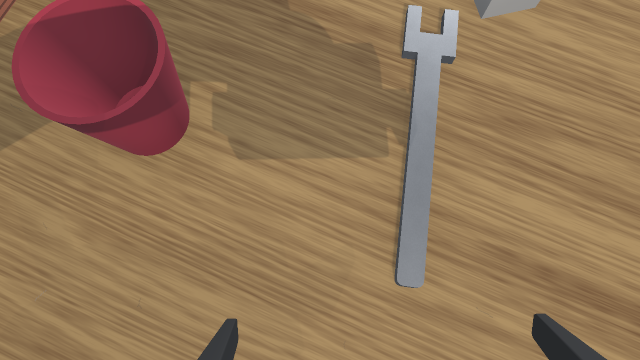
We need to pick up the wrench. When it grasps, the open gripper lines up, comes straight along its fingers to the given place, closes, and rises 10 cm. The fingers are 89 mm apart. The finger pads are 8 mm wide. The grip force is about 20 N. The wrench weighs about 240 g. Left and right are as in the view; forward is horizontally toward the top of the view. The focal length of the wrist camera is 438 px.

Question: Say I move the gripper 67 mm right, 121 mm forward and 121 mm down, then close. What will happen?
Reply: It's held firmly, and lifts cleanly.

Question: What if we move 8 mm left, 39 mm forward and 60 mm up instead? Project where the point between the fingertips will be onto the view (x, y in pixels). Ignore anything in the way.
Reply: (380, 131)

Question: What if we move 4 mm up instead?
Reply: (387, 327)
